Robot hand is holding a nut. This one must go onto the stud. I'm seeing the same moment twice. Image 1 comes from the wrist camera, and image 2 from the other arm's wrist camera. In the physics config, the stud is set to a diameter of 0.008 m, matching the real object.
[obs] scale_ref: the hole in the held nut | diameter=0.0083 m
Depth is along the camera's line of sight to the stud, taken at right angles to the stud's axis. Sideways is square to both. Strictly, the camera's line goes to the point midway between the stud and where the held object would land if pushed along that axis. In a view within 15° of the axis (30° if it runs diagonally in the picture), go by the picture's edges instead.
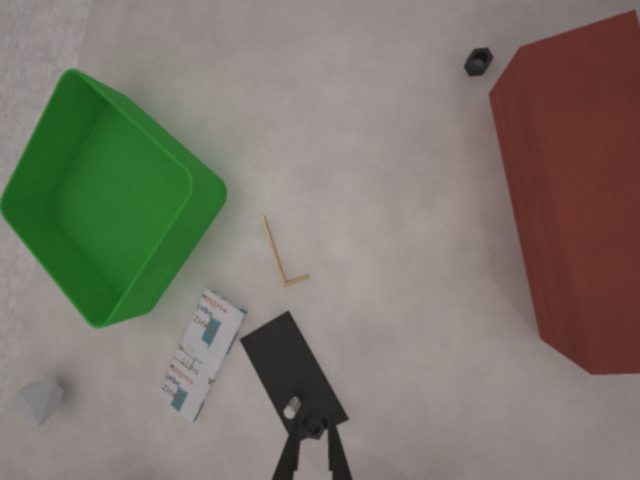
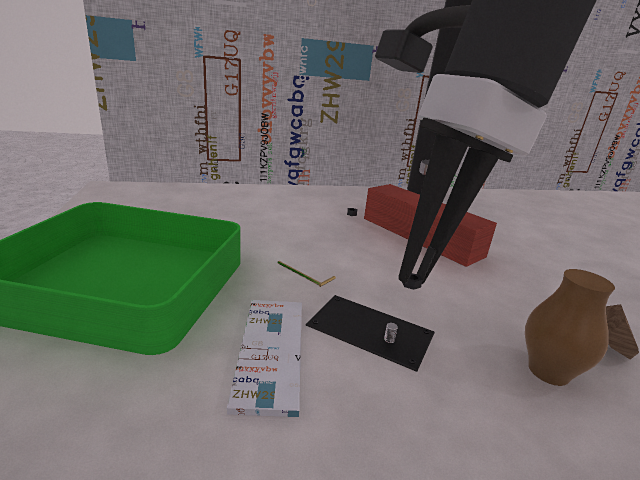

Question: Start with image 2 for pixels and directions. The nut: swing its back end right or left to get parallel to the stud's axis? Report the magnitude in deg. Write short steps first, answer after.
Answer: Leading end at [411, 285]
10 mm back along its center line: [413, 273]
If it were straight, that would be at [413, 273]
The difference has a component of 0.6 px left
At about 1.38 px/mm, that's 0.6 / 1.38 = 0.4 mm
Its back end leans asin(0.4 / 10) = 2° that way, so its leading end points right
So: 2 degrees right
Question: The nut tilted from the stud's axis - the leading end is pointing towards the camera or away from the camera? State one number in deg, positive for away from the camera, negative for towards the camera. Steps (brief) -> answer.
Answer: If it were straight, the nut would be seen about 61° from end-on
It's seen about 63° from end-on
Its back end leans 63 - 61 = 2° away from the camera, so its leading end points towards the camera
So: -2
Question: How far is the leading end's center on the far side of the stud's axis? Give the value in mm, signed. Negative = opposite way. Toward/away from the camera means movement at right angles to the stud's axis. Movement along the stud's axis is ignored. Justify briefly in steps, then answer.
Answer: Image 2: leading end at [411, 285], stud at [392, 325]
Image 1: leading end at [316, 419], stud at [289, 413]
Let g be the gap along the axis, d the offset away from image 2's camera, and s the offset to the right in image 2
s ≈ 7.4 mm
In image 2 it looks 32.8 mm out along the axis: 0.81 g + 0.58 d - 0.01 s = 32.8
In image 1 it looks -6.2 mm out along the axis: 0.64 g - 0.73 d + 0.22 s = -6.2
Solving: g = 20.2 mm, d = 28.4 mm
So: 28.4
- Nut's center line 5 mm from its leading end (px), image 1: [313, 425]
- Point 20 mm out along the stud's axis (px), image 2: [396, 302]
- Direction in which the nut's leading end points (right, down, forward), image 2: [-0.05, 0.92, 0.38]
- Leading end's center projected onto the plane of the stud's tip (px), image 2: [406, 307]
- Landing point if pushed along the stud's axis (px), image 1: [325, 399]
